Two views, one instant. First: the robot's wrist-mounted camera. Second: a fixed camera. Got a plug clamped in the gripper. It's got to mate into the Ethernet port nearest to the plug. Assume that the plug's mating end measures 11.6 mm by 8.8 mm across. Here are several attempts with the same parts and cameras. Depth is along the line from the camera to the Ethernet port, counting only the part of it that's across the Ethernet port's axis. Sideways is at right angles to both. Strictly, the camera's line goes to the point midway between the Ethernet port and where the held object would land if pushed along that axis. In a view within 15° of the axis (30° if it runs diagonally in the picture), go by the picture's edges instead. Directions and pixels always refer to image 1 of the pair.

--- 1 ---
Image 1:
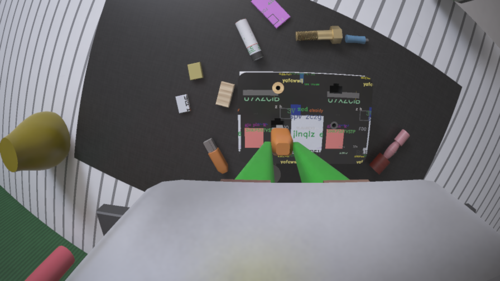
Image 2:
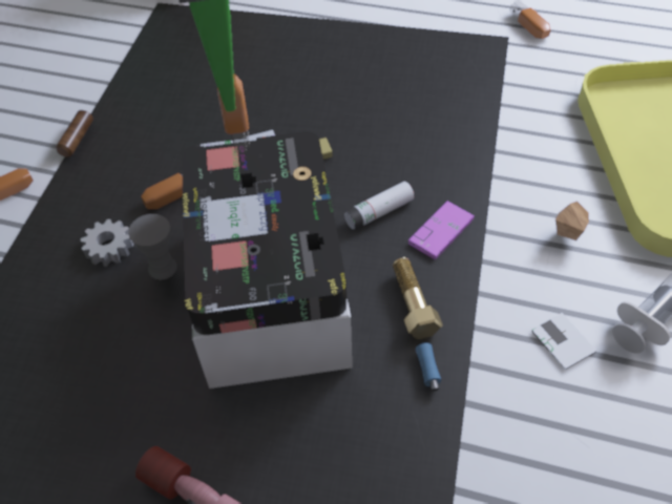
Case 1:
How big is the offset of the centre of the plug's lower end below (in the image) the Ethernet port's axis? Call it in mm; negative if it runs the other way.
0
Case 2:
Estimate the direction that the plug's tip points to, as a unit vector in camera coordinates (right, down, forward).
[0.06, -0.26, 0.96]

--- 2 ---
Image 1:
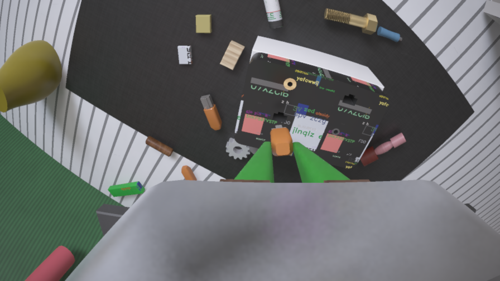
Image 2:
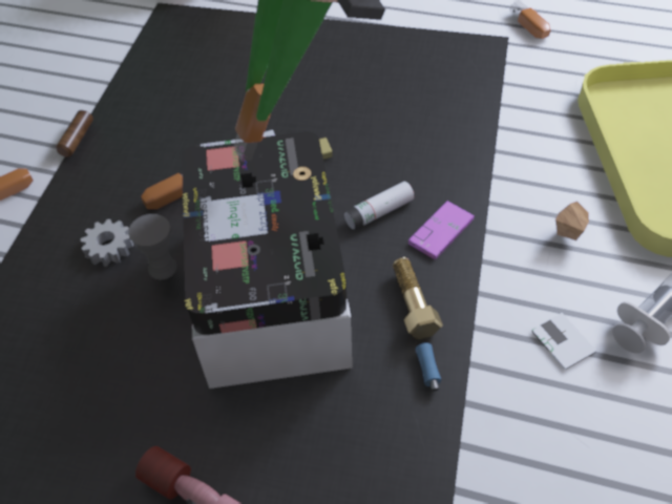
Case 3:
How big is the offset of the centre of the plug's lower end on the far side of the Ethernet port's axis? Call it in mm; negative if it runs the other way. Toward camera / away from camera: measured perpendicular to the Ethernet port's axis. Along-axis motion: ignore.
0
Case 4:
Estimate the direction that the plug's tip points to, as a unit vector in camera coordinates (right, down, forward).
[0.06, -0.26, 0.96]

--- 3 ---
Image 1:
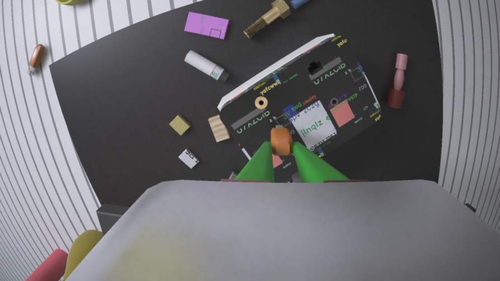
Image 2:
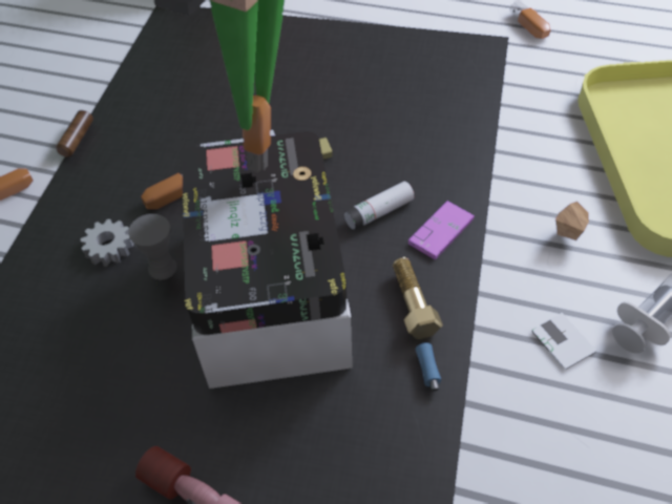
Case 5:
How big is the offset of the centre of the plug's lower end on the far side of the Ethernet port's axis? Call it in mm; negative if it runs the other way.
-8
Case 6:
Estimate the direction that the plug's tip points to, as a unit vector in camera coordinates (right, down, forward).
[0.06, -0.26, 0.96]

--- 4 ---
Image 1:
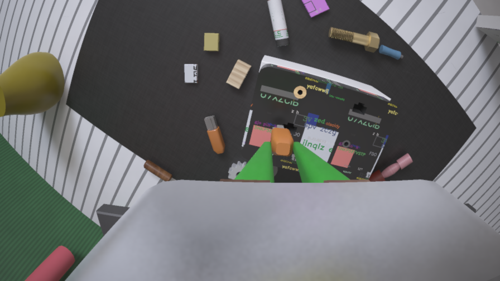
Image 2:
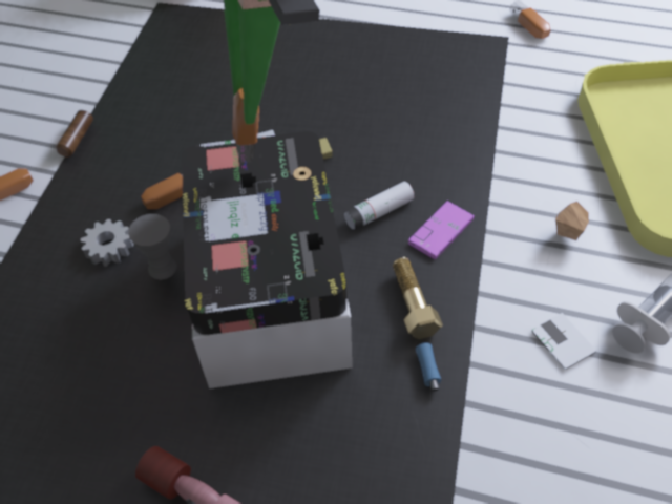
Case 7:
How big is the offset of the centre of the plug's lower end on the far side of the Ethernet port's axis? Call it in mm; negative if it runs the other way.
-3
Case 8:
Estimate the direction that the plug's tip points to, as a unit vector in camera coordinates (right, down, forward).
[0.06, -0.26, 0.96]
